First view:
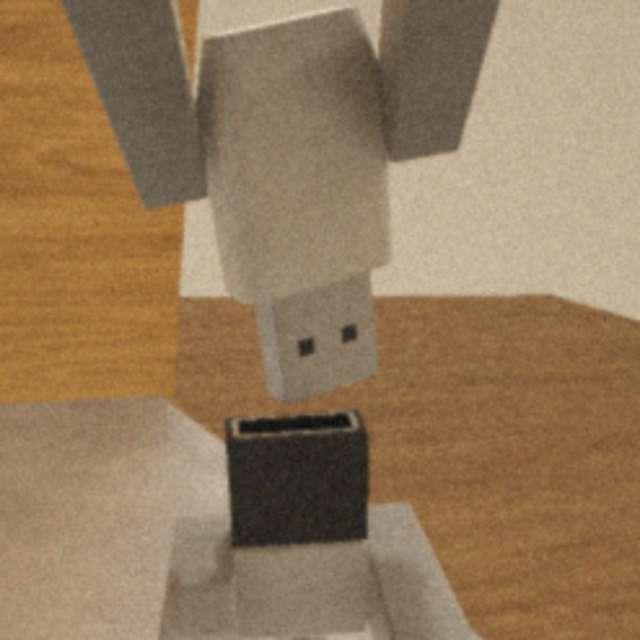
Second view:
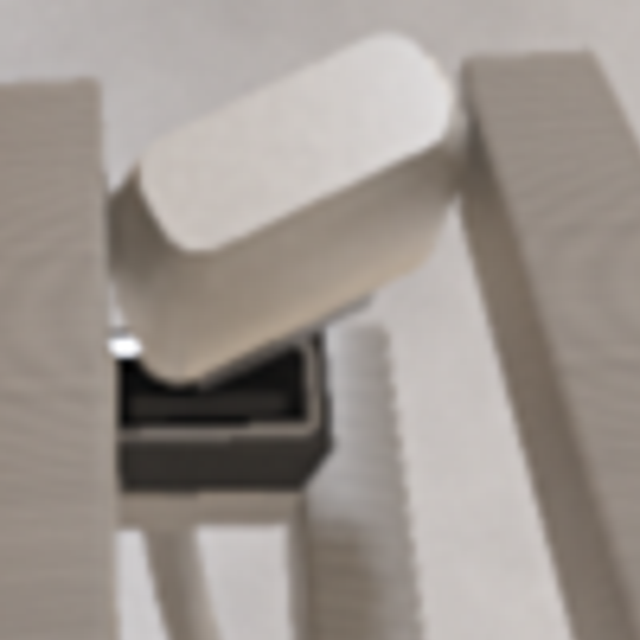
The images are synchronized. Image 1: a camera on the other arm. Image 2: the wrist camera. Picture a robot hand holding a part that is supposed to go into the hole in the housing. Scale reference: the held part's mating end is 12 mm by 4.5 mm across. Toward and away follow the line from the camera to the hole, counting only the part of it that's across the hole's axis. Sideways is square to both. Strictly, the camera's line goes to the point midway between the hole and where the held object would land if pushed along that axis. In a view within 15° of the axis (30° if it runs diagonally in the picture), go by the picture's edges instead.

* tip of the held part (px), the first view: (323, 384)
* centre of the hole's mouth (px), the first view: (294, 424)
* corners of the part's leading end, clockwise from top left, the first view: (267, 395), (359, 364), (380, 374), (286, 406)
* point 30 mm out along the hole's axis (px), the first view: (286, 127)
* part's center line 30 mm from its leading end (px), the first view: (288, 91)
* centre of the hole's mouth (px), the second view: (208, 388)
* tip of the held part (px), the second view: (269, 316)
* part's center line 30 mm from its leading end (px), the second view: (289, 177)
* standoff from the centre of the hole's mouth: 3 mm
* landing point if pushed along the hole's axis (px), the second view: (263, 330)
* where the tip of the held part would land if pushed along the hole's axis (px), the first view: (324, 411)

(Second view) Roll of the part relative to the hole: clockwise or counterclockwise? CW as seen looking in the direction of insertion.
counterclockwise

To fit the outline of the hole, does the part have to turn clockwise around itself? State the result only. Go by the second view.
yes

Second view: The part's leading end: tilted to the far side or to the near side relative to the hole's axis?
far side

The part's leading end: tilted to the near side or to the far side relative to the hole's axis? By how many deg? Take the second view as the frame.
far side, 5°

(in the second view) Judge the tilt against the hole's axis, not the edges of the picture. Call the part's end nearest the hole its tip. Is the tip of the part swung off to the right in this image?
Yes.

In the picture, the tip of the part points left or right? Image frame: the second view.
right

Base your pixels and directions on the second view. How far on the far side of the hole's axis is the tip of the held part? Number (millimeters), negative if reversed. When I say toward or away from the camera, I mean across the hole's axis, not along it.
5

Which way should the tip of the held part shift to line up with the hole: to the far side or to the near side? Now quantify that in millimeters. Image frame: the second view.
near side, 5 mm

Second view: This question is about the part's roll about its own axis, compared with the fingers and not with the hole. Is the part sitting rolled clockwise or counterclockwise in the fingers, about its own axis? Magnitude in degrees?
counterclockwise, 23°

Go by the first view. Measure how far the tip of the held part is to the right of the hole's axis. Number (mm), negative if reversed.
3

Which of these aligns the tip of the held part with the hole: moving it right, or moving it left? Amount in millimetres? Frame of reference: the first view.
left, 3 mm

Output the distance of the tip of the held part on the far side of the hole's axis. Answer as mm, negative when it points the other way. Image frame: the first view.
4
